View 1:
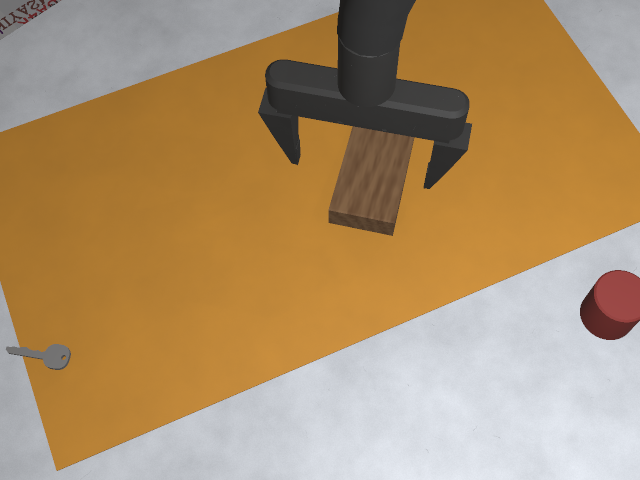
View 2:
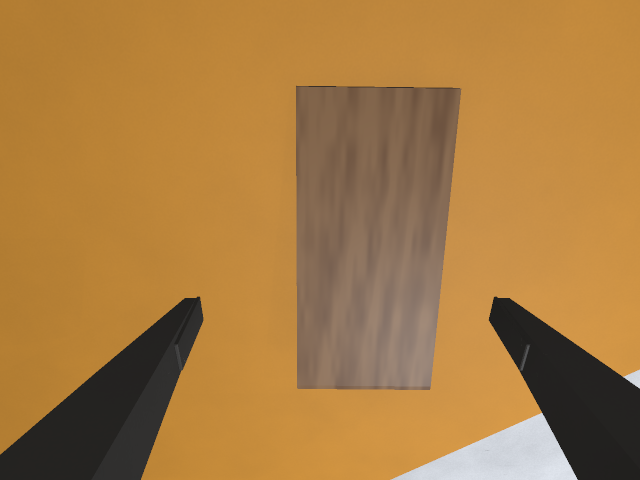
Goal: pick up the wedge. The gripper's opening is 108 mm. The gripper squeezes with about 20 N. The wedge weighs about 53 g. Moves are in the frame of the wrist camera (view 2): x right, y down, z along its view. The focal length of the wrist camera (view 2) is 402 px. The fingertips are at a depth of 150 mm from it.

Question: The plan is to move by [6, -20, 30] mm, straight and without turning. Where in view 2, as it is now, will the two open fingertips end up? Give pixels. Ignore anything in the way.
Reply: [235, 252] and [476, 252]

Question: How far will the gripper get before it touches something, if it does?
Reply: About 25 mm

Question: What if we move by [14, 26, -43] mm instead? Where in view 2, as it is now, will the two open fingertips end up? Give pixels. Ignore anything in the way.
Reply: [206, 432] and [610, 432]

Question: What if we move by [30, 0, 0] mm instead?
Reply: [282, 308] and [570, 308]

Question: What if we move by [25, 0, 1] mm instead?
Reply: [270, 307] and [556, 307]

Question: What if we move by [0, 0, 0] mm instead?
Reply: [202, 307] and [490, 307]

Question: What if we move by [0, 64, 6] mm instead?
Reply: [207, 470] and [483, 470]

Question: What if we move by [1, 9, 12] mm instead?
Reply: [213, 325] and [480, 325]
